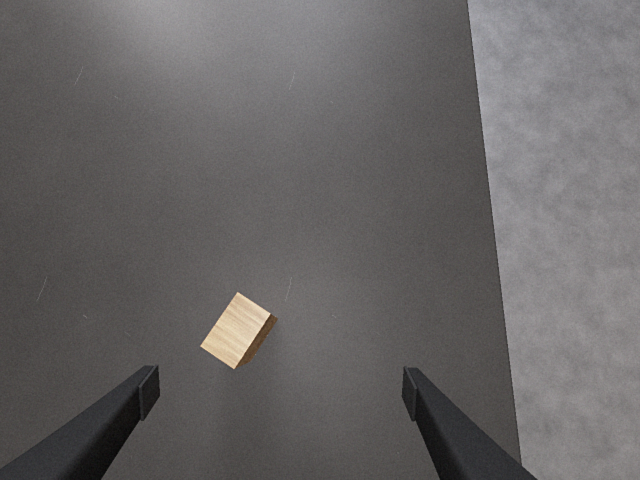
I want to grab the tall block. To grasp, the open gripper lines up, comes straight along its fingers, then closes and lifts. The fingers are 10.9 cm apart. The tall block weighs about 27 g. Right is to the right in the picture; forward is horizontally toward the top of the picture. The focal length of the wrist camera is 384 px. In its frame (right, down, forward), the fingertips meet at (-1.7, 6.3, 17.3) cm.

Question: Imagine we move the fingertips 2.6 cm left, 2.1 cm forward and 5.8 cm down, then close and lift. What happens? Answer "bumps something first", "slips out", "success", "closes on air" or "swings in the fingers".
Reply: success

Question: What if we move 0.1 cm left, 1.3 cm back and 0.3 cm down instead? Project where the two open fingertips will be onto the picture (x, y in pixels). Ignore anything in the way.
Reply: (157, 411) and (400, 411)

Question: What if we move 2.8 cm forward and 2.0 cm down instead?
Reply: (179, 317) and (390, 320)
